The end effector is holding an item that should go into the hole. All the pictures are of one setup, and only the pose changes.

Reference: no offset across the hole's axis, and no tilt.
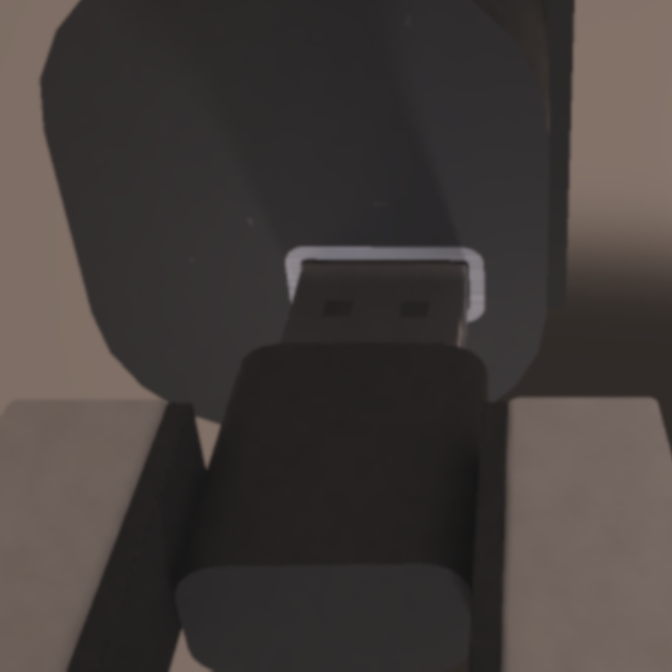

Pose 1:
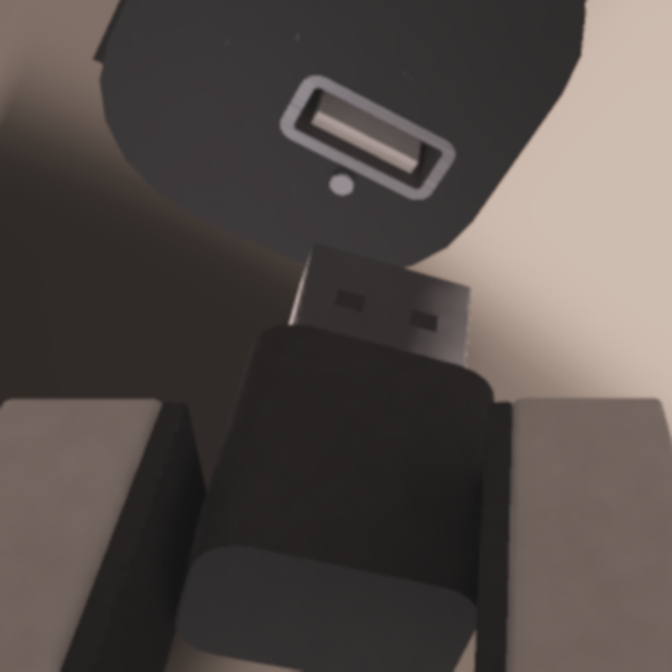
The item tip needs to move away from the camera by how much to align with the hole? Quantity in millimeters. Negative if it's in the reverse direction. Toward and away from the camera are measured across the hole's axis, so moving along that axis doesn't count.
-1
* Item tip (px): [386, 286]
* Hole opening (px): [369, 139]
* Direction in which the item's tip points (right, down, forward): [-0.06, -0.57, 0.82]

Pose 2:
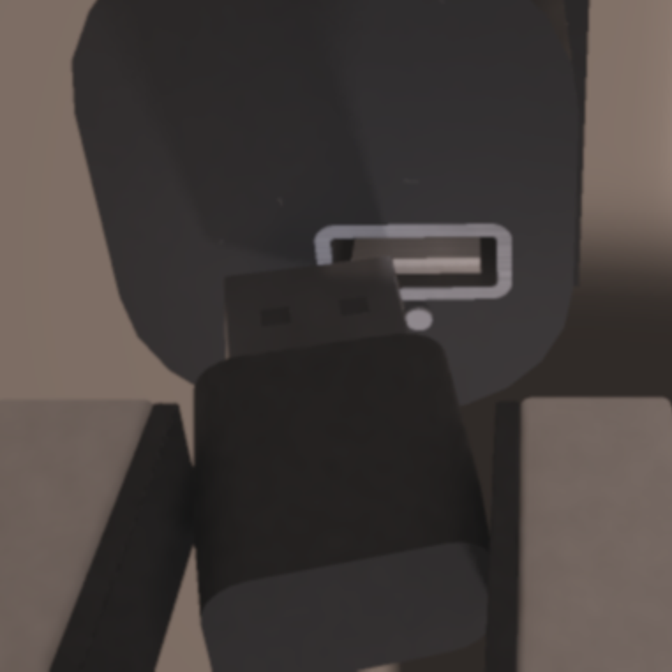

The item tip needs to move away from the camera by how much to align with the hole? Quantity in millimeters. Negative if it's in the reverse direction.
-2
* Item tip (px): [311, 288]
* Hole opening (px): [415, 262]
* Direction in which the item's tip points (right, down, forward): [-0.29, -0.56, 0.77]

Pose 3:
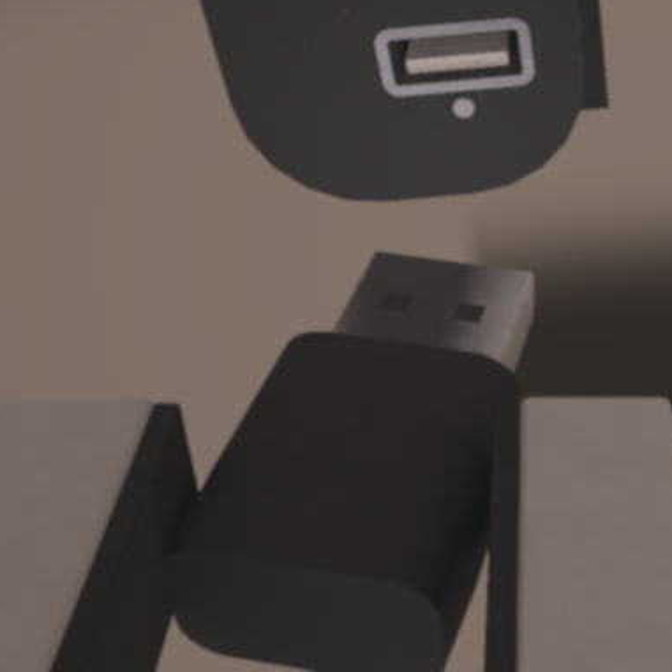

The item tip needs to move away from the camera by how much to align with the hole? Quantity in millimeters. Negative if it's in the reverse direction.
-3
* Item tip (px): [455, 283]
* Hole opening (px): [455, 57]
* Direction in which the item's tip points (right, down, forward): [0.15, -0.58, 0.80]
